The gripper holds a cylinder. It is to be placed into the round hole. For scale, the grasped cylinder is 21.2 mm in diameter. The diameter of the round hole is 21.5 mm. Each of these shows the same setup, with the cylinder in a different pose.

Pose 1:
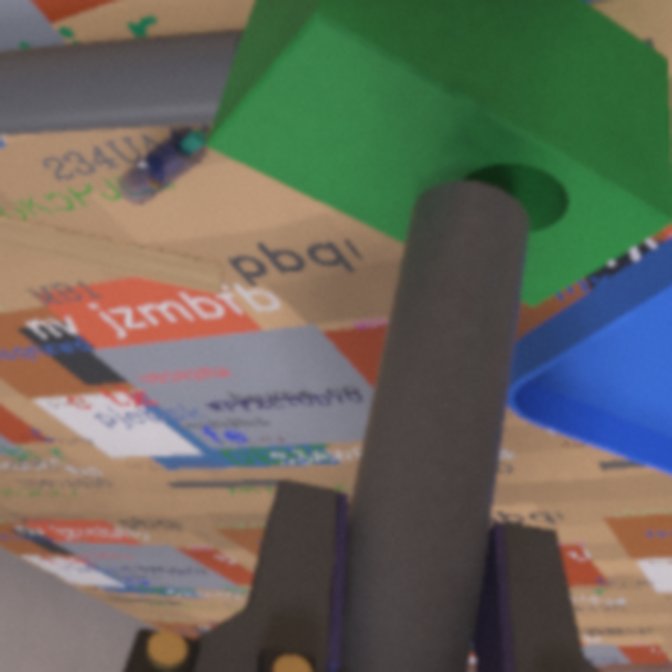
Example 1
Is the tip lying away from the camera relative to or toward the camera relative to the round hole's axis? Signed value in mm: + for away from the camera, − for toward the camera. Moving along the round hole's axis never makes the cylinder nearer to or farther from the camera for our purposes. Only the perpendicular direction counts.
-6.2
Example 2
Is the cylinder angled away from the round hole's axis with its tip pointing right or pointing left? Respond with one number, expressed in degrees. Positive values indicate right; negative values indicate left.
+2
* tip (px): (471, 211)

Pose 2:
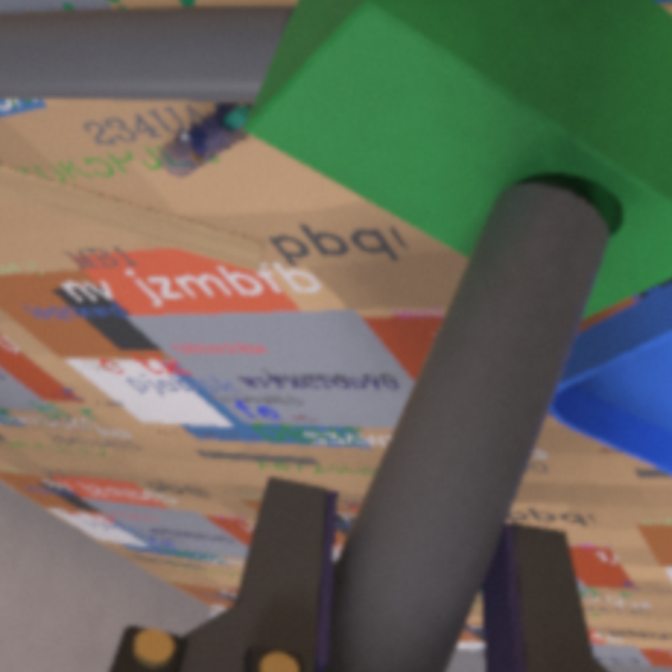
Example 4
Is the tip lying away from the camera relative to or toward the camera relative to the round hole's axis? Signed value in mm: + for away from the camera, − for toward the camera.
-1.8
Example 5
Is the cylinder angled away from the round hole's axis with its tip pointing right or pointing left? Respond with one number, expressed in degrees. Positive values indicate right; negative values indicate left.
+10
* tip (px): (554, 214)

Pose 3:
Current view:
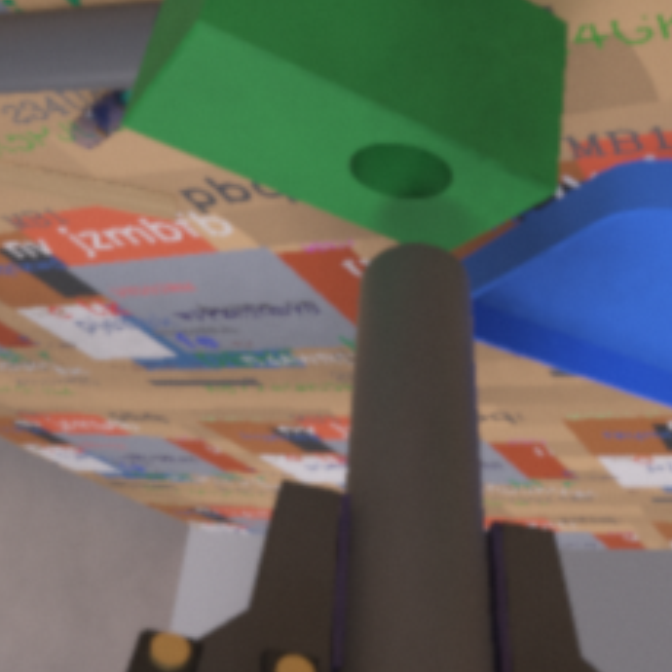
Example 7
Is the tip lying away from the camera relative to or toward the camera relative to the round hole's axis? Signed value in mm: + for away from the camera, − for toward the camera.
+0.9
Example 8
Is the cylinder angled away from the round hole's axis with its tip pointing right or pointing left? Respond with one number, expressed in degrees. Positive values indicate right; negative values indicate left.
-4
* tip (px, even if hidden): (415, 281)

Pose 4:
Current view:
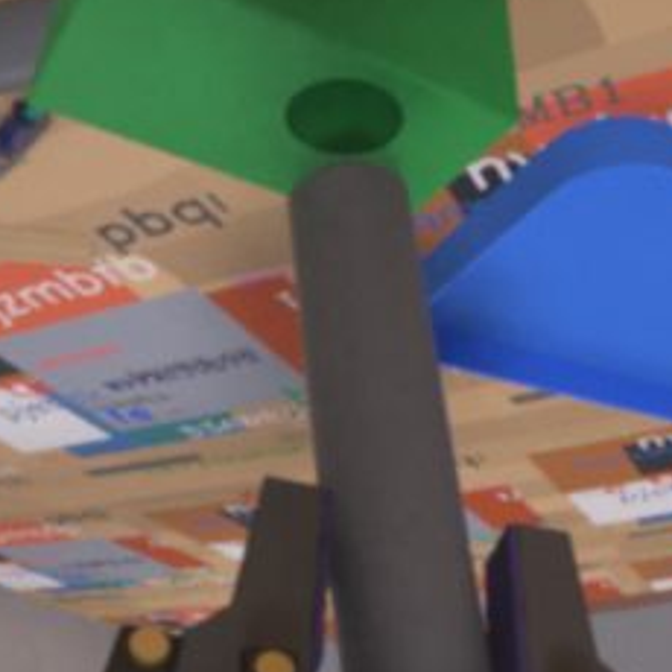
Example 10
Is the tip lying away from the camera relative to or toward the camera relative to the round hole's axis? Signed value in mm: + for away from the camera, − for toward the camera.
+3.2
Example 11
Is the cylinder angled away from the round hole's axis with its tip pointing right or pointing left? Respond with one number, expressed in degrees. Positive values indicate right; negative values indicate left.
-8
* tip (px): (346, 190)

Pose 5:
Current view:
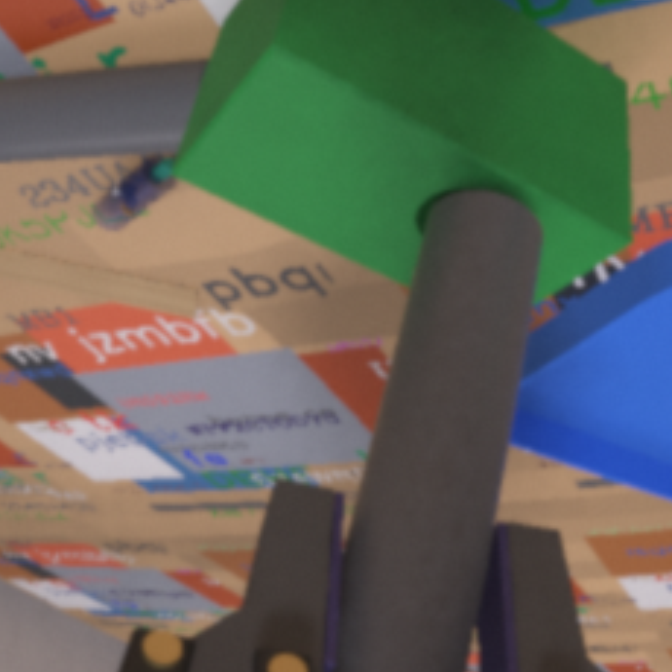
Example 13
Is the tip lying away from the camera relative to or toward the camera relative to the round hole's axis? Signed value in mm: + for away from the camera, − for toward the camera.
-9.5
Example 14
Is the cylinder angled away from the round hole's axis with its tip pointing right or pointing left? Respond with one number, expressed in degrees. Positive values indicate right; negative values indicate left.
+5
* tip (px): (487, 222)

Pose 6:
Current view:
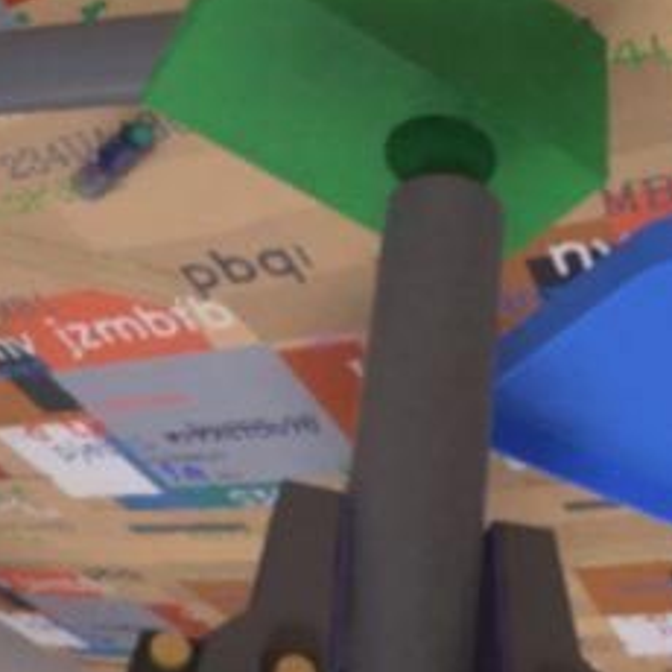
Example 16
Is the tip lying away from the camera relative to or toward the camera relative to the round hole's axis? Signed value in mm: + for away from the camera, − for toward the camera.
-1.0
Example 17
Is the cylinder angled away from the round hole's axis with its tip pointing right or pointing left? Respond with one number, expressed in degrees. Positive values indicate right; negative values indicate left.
-3
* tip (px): (445, 204)

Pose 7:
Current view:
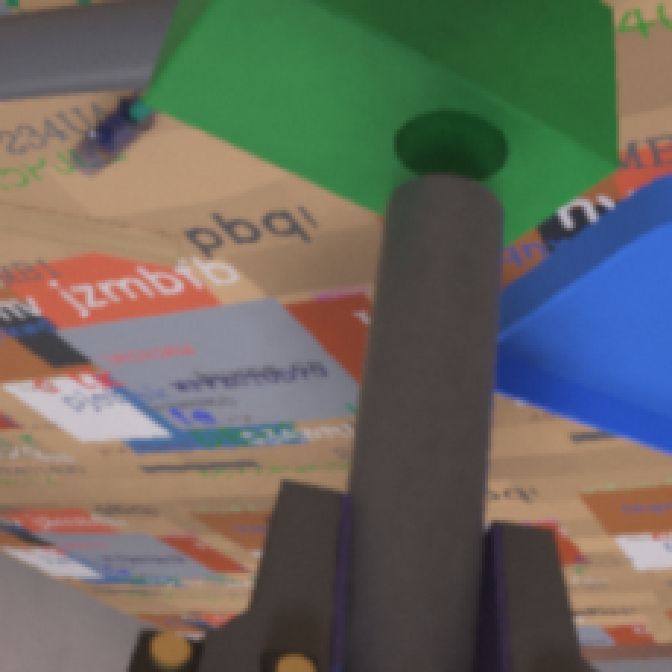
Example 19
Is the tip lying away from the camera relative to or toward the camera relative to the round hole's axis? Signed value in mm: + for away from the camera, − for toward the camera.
0.0
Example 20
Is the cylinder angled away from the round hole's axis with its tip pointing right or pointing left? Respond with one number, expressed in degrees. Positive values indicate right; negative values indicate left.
0
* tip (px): (445, 204)

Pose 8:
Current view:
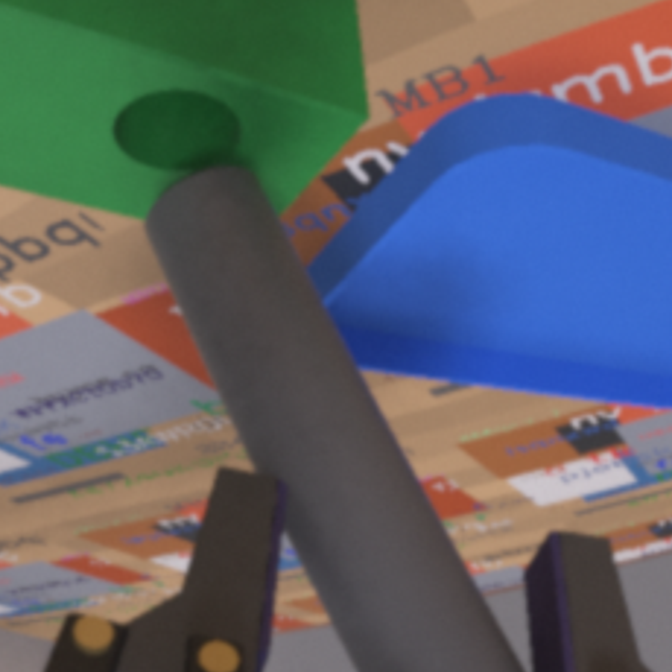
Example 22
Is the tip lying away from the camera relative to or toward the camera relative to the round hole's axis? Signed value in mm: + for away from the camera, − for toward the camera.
+9.2
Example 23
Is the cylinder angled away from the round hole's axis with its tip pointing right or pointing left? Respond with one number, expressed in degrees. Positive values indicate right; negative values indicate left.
-22
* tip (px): (198, 199)
